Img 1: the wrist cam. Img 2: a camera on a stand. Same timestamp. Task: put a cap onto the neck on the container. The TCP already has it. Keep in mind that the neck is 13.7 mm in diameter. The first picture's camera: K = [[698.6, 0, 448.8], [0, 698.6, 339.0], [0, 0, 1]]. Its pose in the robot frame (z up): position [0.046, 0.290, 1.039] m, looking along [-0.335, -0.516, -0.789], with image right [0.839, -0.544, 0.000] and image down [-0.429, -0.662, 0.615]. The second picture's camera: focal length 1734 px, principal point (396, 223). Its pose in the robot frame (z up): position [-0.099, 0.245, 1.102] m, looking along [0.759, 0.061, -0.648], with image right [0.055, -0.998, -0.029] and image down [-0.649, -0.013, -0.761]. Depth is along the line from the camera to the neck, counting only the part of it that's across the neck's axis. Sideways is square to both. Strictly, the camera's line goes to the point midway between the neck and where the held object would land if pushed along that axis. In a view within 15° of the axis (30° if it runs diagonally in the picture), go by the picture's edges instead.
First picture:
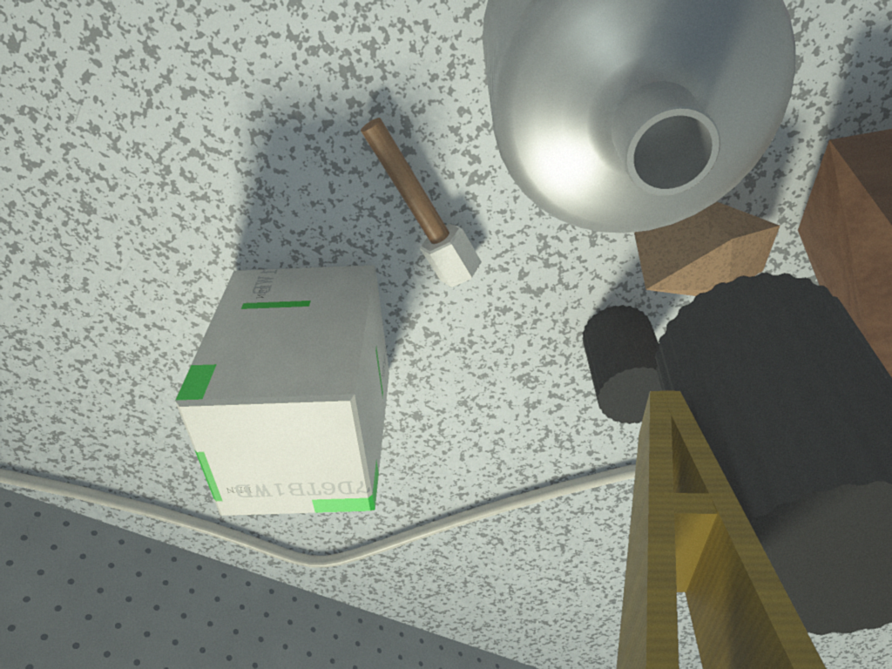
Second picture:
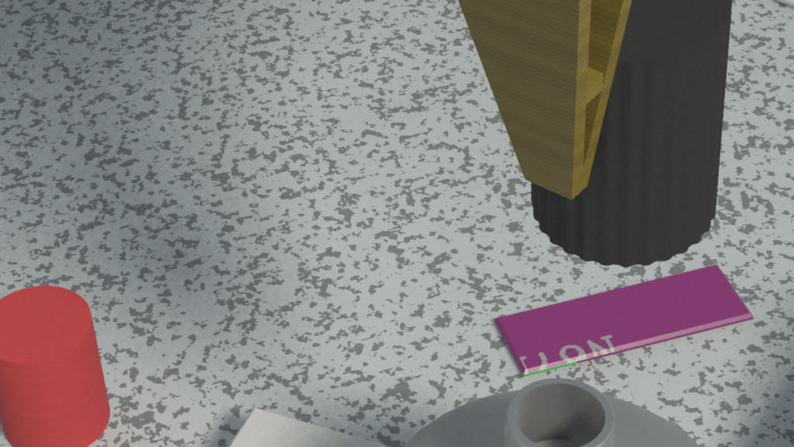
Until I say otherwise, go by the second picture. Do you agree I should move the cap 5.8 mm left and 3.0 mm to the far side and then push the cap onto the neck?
Not yet. Tilt the cap's back end 3 degrees to the far side, pivoting on its leading end. Then make that move, and push it straight on.
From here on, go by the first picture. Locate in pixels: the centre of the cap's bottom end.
(749, 350)
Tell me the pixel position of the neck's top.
(672, 153)
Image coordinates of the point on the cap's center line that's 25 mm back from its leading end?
(836, 544)
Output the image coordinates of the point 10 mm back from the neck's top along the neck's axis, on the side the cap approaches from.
(691, 183)
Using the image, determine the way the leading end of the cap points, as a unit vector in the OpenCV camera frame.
[0.06, -0.61, 0.79]
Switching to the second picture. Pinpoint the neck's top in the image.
(560, 415)
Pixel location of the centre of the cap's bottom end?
(623, 202)
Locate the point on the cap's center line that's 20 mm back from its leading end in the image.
(627, 57)
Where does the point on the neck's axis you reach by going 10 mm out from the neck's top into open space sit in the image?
(562, 358)
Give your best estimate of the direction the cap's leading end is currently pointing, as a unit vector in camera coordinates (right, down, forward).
[0.07, 0.73, 0.68]
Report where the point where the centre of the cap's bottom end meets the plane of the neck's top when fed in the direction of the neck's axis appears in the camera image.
(606, 436)
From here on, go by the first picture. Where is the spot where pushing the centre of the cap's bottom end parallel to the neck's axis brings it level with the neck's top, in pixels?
(665, 194)
